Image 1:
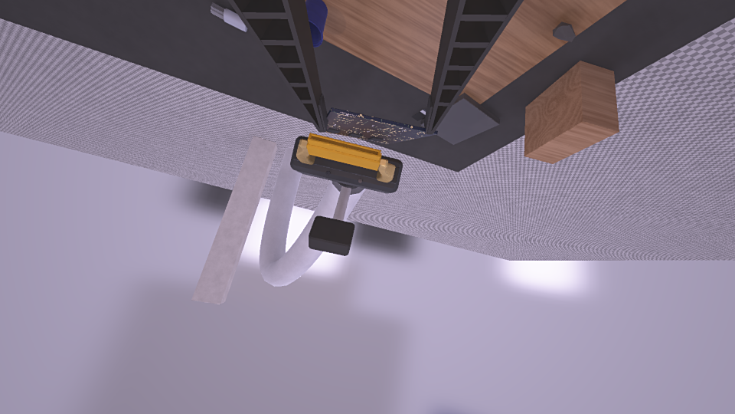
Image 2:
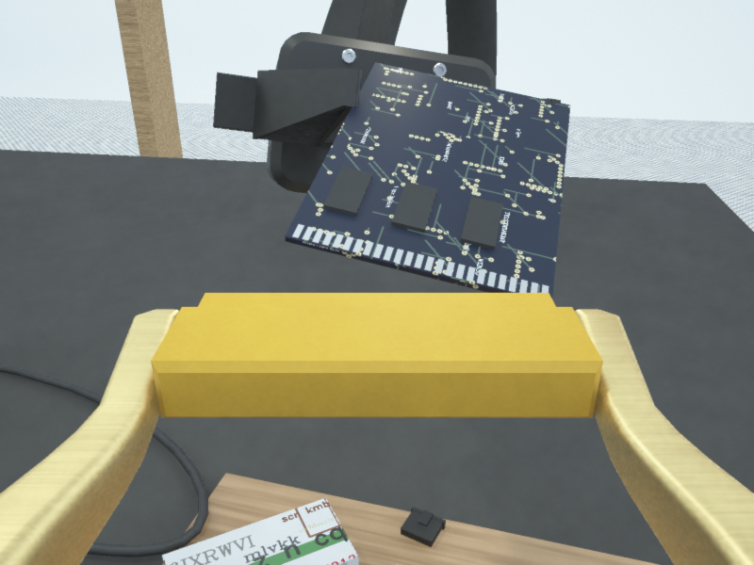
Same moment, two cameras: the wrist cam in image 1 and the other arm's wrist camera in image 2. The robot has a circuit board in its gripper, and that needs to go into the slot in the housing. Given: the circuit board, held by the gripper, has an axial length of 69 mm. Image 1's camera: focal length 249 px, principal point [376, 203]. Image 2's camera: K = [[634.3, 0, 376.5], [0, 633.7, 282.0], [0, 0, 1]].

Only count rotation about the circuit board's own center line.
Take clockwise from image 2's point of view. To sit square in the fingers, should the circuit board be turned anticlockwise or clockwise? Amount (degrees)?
7 degrees clockwise

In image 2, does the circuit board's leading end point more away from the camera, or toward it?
toward
